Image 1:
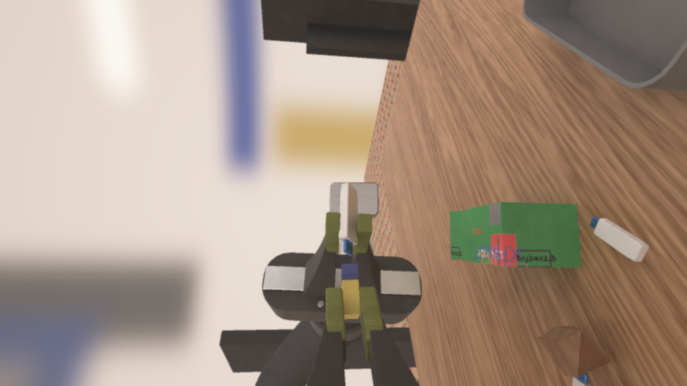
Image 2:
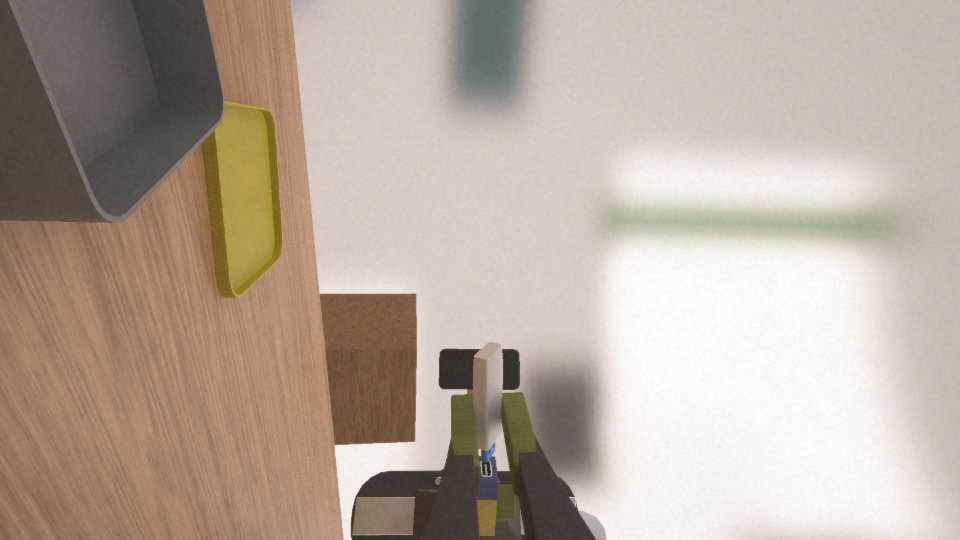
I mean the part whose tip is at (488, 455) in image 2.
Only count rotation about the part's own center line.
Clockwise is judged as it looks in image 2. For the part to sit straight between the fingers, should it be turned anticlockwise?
Yes
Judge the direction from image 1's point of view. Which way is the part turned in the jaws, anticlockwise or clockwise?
Anticlockwise
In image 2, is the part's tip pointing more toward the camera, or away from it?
Away
